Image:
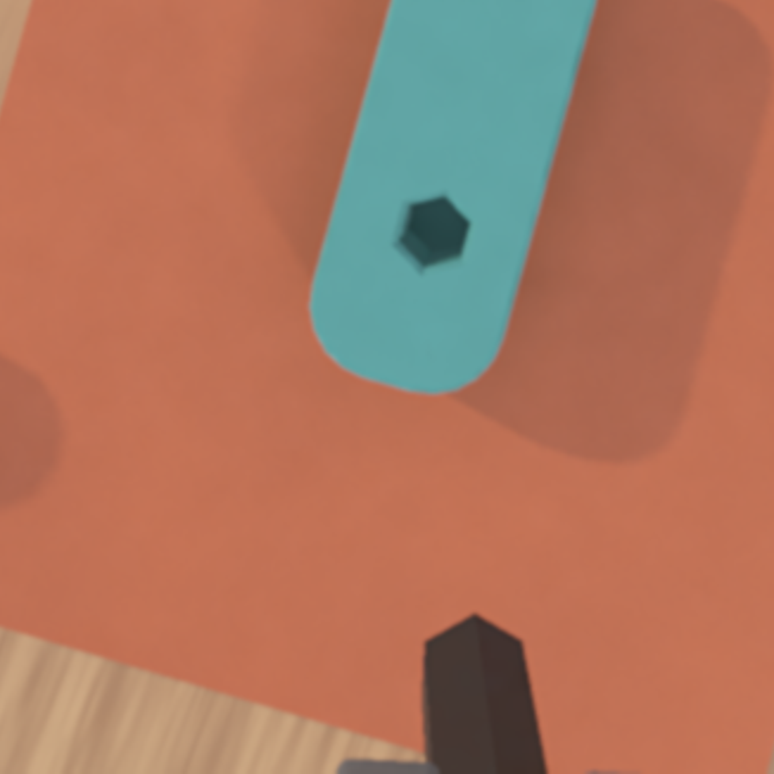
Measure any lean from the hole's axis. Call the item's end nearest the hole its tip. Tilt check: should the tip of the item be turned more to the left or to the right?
right
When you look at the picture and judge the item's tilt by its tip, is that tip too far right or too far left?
The tip is too far left.
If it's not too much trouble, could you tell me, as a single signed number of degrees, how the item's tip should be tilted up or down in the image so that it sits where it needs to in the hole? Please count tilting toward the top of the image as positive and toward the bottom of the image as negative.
-4°
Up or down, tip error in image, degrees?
Up 4°
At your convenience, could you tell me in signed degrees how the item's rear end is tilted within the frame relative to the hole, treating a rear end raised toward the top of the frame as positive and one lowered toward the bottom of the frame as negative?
-4°
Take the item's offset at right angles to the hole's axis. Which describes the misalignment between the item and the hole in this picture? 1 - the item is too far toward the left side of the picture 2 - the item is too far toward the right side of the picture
2
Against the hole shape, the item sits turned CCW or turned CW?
CCW
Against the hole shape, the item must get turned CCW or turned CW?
CW
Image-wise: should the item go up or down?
Up
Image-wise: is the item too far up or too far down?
Too far down
